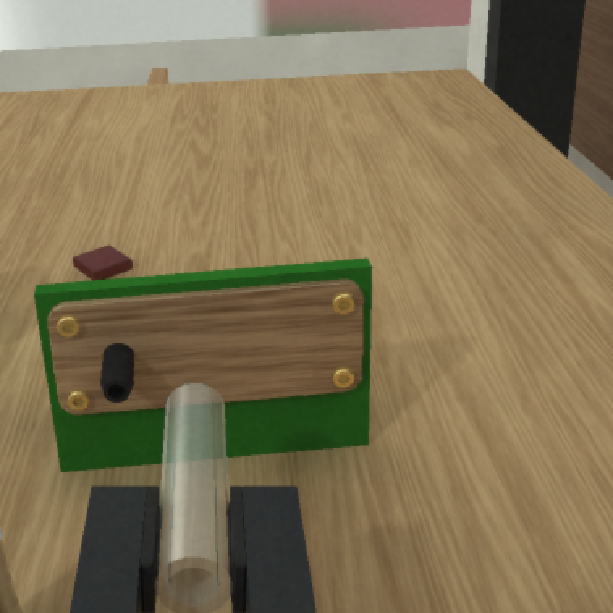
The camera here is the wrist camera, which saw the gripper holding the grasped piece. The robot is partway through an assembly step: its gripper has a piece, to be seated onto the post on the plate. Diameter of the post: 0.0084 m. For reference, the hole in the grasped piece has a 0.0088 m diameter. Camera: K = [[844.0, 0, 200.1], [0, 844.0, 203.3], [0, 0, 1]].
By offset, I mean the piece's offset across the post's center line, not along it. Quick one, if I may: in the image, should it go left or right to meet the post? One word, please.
left
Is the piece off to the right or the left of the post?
It's off to the right.
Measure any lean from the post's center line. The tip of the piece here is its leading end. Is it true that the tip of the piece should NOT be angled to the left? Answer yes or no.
no
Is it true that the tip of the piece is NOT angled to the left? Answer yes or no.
yes
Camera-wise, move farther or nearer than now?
Farther
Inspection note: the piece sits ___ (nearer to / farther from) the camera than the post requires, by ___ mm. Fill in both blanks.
Nearer to, 4 mm
